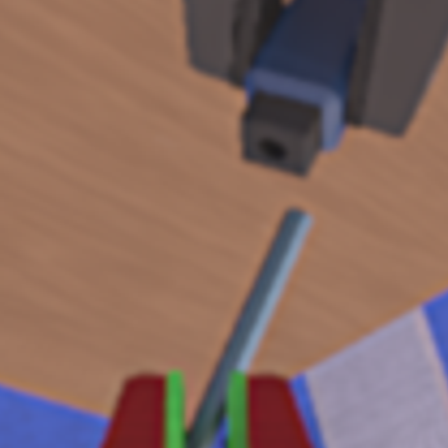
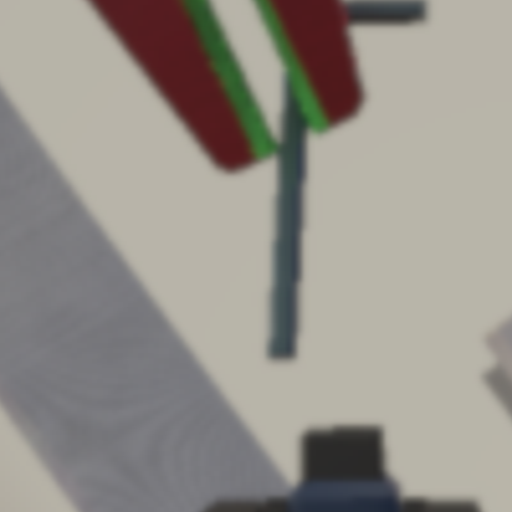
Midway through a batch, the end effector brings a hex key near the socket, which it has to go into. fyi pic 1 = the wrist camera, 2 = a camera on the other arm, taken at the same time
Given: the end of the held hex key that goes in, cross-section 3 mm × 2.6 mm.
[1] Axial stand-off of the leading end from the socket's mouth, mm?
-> 6.9 mm
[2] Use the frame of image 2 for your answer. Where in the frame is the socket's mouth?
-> [342, 429]
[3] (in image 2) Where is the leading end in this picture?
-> [281, 359]
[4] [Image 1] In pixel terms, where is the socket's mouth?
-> [272, 150]
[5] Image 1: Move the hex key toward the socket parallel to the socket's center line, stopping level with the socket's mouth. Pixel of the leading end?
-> [322, 165]
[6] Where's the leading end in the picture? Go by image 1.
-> [299, 213]
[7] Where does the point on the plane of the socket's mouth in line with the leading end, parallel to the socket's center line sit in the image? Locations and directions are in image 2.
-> [284, 430]
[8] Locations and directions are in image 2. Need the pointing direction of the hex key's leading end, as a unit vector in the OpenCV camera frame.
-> [-0.01, 0.99, -0.15]
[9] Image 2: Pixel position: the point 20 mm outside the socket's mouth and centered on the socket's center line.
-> [336, 221]
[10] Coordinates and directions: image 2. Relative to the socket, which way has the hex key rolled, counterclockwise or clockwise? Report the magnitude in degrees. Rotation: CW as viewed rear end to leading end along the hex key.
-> Hard to tell from this view: probably between 13.0 degrees clockwise and 40.0 degrees counterclockwise. I'd look again from closer, or from another side.
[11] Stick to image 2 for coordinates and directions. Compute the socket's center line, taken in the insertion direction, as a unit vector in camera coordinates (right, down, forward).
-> [0.02, 0.99, 0.15]
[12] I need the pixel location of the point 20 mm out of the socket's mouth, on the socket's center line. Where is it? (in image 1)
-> [199, 293]
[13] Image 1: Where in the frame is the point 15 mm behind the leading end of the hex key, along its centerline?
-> [242, 343]
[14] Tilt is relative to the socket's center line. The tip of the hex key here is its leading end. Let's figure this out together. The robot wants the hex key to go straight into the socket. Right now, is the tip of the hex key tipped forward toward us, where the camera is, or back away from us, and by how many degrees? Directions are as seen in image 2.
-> Forward toward us, 16.7 degrees.
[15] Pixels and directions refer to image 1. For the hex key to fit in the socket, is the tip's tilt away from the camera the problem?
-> No
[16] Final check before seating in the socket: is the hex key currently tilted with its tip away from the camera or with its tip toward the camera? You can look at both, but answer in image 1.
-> It is tilted with its tip 17.0° toward the camera.
